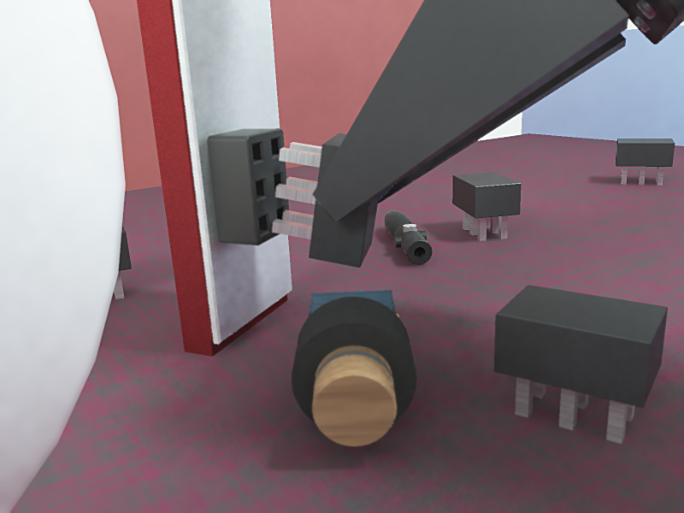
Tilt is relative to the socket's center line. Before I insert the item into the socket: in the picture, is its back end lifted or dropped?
Dropped
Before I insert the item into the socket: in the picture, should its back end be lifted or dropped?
Lifted
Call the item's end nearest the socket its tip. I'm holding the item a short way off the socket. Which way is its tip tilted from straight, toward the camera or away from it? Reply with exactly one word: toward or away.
toward
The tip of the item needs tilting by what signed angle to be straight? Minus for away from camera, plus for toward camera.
-14.5°
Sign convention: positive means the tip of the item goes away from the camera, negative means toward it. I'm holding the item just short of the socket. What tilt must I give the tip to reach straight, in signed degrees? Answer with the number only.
14.5
